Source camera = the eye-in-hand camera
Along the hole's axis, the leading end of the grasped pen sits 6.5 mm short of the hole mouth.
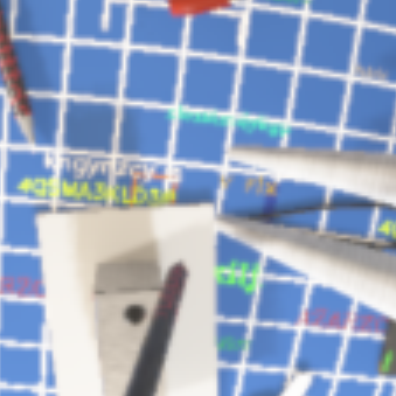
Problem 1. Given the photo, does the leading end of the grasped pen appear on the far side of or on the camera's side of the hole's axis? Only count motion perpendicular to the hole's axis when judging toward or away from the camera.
Camera's side
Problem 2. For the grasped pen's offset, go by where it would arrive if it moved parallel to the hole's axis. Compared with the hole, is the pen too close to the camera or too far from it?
Too close
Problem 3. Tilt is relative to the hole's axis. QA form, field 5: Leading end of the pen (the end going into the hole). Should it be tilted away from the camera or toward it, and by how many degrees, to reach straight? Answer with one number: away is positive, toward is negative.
-3.7°
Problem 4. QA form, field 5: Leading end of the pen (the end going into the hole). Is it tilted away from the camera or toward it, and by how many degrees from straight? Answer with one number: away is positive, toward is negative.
3.7°
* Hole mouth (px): [135, 314]
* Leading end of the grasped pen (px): [182, 260]
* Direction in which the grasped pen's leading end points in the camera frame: [0.15, -0.42, 0.90]
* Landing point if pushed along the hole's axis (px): [181, 253]
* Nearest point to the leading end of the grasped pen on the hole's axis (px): [135, 322]
